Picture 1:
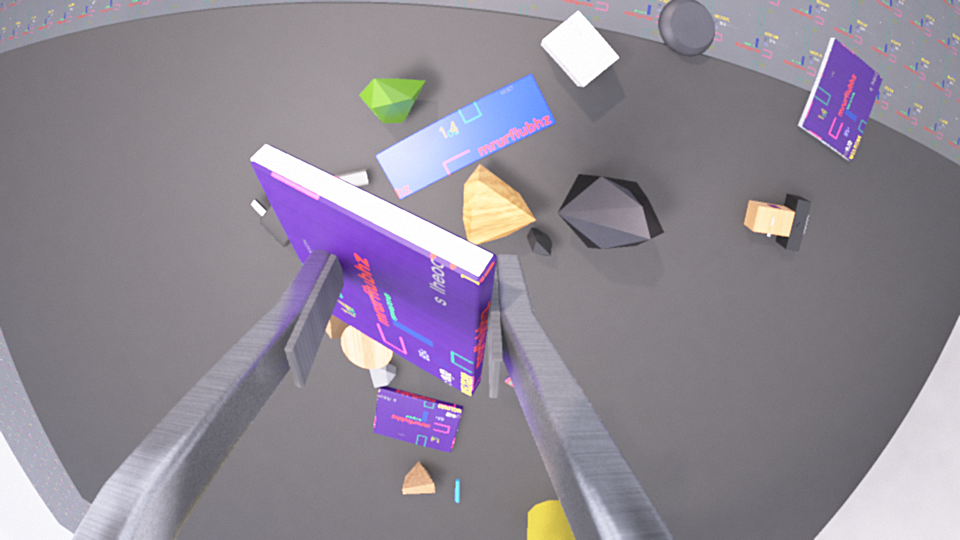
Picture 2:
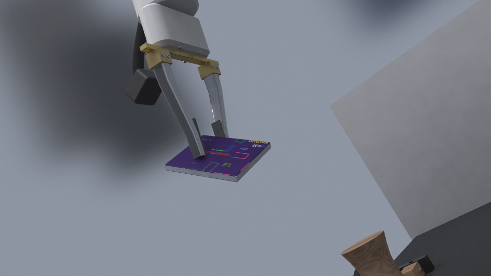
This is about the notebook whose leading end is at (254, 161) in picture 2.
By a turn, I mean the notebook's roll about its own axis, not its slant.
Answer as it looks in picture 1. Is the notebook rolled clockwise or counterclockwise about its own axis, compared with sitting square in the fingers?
Clockwise
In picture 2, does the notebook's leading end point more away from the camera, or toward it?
Toward
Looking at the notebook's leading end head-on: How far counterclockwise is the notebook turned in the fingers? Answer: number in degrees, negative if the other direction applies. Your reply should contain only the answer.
29
